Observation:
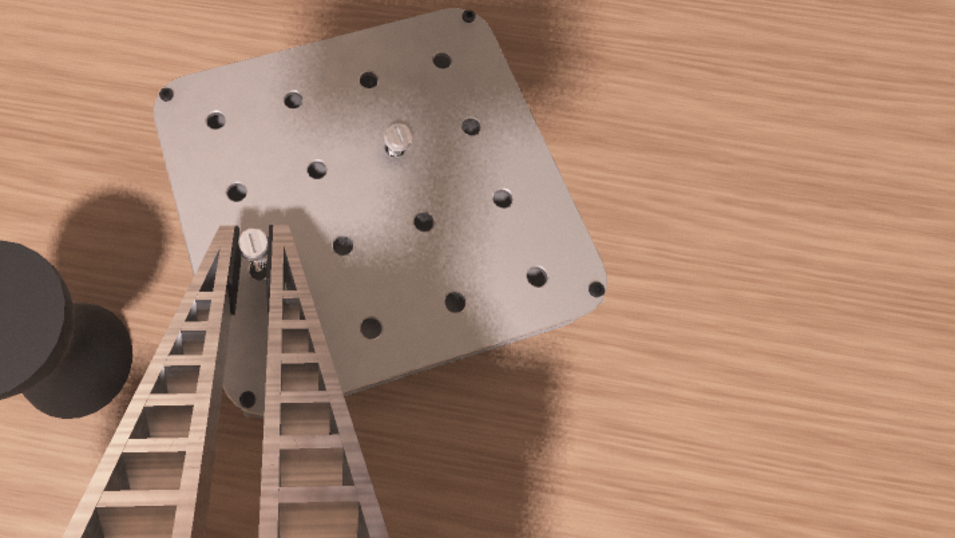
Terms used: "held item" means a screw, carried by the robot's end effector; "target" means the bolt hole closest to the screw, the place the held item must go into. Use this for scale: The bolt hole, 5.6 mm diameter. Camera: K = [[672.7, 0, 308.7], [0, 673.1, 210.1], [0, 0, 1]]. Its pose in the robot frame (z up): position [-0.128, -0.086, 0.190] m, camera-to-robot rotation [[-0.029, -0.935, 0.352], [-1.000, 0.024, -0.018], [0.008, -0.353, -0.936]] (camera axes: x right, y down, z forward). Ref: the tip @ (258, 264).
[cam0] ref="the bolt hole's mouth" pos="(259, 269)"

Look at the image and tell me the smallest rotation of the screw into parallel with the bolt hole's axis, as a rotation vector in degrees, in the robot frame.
[0, 1, 0]

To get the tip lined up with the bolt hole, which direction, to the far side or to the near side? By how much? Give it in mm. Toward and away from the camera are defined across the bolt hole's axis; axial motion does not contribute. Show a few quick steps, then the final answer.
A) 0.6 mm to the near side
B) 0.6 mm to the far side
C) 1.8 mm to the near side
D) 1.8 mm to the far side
Tip at (258, 264), bolt hole at (259, 269)
Gap along the axis ≈ 2.9 mm
Pushed straight in, it lands at (259, 267)
Its miss has a component of 2.3 px to the far side
Scale that way ≈ 3.55 px/mm
Offset = 2.3 / 3.55 = 0.6 mm
Answer: A

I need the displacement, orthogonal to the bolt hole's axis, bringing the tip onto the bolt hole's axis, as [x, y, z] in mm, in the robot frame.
[-0.7, 0.0, 0.0]

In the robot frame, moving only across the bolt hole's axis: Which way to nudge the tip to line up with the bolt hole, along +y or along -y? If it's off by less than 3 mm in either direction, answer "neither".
neither
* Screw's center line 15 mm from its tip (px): (254, 248)
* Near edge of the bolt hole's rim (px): (261, 279)
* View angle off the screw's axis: 16°
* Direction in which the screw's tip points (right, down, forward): [0.00, 0.33, 0.94]
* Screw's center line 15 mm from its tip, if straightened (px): (254, 247)
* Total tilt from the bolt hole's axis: 1°
